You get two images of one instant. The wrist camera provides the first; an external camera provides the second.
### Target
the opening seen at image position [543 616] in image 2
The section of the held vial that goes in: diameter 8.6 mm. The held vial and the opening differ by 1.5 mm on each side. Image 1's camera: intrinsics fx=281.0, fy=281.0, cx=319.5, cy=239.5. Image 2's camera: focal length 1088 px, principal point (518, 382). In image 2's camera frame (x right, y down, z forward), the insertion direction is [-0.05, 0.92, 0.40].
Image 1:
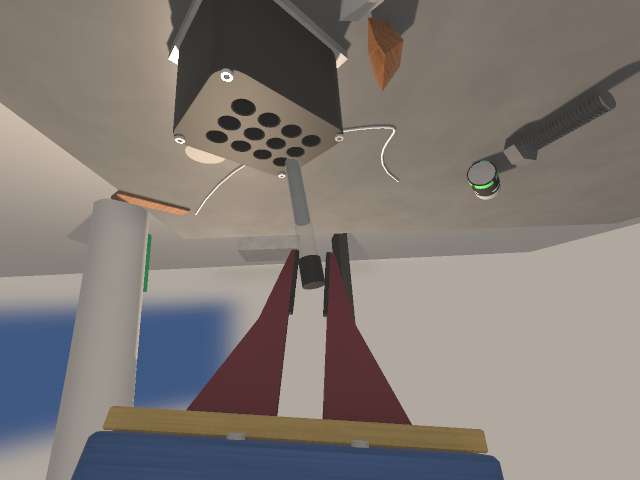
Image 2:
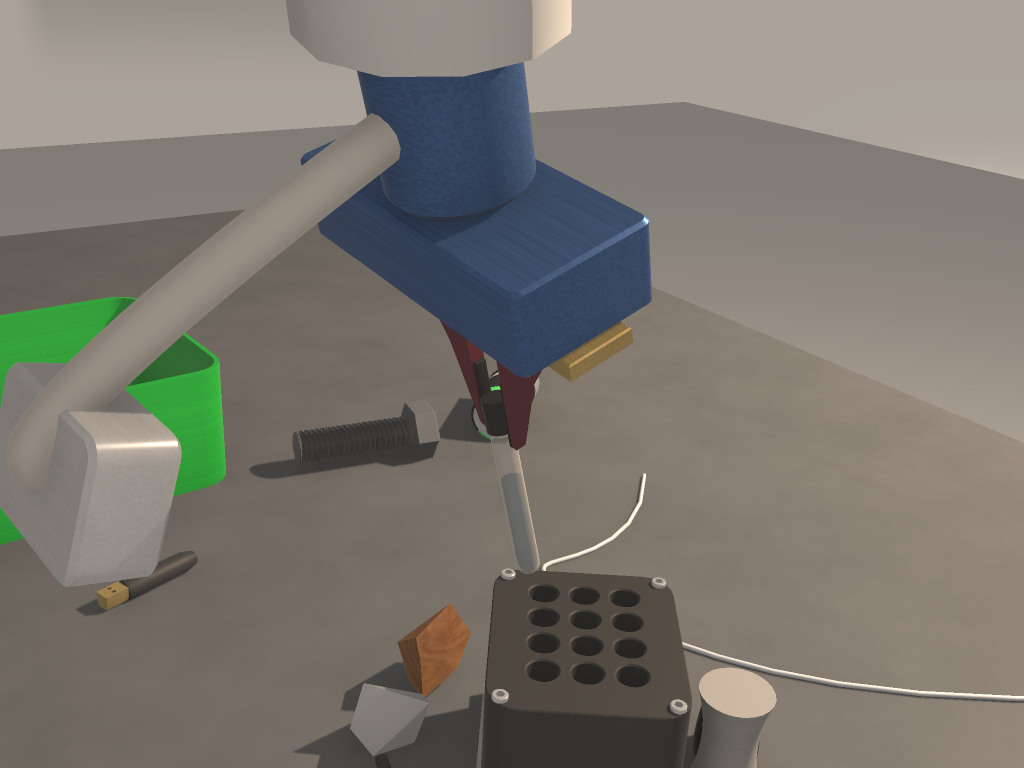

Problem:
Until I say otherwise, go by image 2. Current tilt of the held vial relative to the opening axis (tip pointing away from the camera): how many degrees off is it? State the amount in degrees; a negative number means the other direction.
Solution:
3

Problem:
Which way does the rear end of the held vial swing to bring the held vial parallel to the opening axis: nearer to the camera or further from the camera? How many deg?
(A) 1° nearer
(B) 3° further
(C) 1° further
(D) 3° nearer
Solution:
B

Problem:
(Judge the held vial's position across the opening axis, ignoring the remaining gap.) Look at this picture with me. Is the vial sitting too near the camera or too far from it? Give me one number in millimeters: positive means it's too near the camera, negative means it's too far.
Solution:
+6.4 mm

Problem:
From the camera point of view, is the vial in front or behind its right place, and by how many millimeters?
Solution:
In front, 6.4 mm

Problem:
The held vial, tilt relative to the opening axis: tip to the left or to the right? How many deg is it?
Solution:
right, 12°

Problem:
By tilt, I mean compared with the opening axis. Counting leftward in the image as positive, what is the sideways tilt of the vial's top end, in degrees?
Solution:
12°

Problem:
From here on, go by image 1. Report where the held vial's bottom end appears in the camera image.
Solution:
(291, 159)

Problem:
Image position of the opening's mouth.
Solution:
(291, 131)

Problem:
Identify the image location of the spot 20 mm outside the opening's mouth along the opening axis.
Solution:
(293, 161)

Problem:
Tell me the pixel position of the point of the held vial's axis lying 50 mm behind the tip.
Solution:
(306, 240)

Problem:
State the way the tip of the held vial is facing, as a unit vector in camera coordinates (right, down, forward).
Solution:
[-0.18, -0.89, 0.43]

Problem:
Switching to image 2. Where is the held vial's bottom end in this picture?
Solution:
(529, 571)

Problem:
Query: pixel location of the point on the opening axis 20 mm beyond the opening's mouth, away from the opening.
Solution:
(546, 571)

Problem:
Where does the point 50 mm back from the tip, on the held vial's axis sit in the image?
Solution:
(506, 453)

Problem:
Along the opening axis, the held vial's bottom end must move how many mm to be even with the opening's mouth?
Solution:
23.9 mm

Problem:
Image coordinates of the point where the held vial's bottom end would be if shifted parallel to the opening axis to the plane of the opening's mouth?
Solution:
(526, 625)

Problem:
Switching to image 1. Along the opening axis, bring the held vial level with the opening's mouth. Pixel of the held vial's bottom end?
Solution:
(289, 121)
